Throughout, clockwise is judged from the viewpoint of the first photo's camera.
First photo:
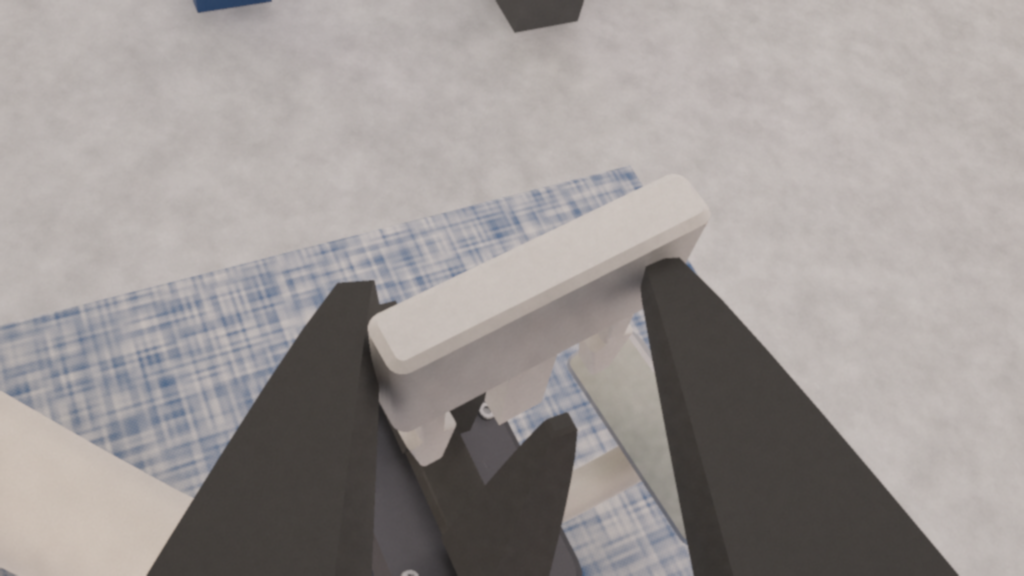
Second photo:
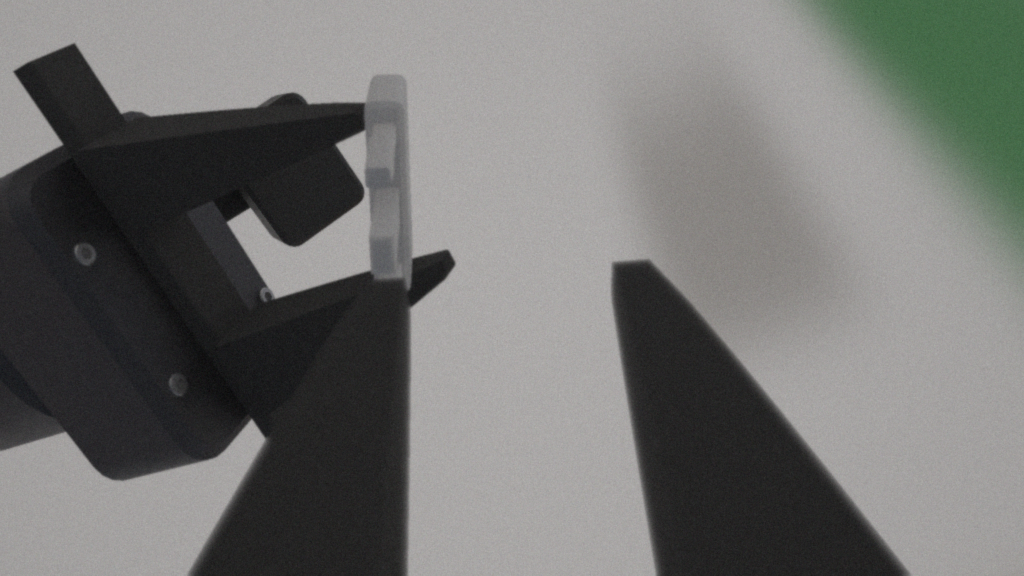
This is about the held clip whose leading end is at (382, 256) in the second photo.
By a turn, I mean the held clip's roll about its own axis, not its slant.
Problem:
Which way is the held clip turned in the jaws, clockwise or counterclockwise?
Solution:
counterclockwise
